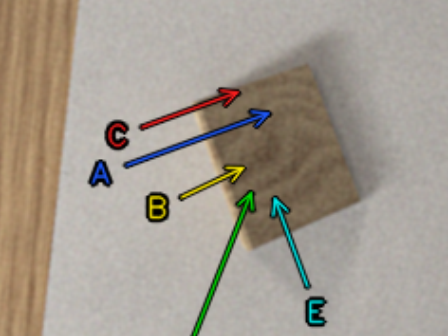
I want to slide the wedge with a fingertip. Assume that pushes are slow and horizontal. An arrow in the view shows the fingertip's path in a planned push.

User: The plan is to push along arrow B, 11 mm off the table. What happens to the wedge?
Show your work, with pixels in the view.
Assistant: The push goes from (181, 197) to (242, 168).
In the view, it goes mostly right.
The center of mass is at (261, 159).
The push's line passes through the center of mass.
Pushing right, through the center of mass, slides it with almost no turn.
Answer: It slides along with almost no turn.
